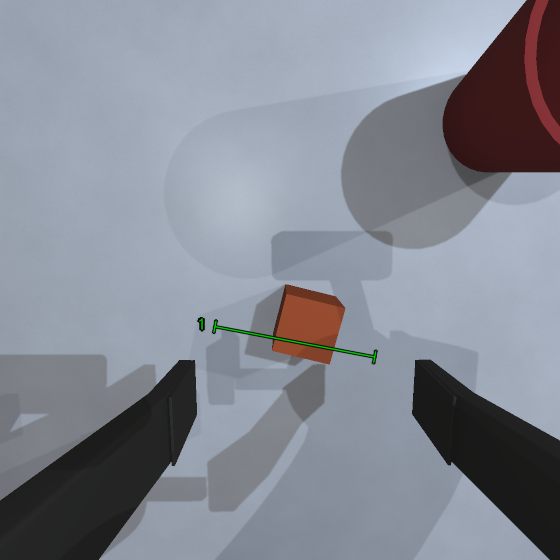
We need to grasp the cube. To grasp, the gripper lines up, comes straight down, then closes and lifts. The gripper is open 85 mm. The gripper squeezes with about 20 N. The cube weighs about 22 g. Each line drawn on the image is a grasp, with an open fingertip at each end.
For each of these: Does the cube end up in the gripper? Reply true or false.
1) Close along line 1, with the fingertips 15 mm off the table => true
